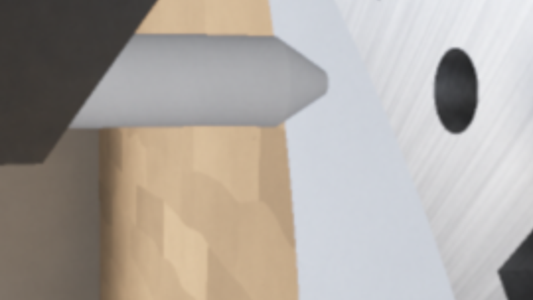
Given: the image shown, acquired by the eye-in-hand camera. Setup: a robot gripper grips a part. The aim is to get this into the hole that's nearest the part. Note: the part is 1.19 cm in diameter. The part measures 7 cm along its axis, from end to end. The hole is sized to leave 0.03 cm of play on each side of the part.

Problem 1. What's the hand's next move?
It's lined up and straight, so slide it straight in.
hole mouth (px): (455, 90)
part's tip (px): (324, 82)
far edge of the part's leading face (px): (319, 82)
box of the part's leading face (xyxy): [319, 70, 328, 95]
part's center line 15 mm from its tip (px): (216, 80)
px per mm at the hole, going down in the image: 7.1
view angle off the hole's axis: 57°
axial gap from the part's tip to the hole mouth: 21.2 mm
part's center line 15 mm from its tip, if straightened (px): (216, 80)
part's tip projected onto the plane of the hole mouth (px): (455, 89)
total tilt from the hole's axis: 0°
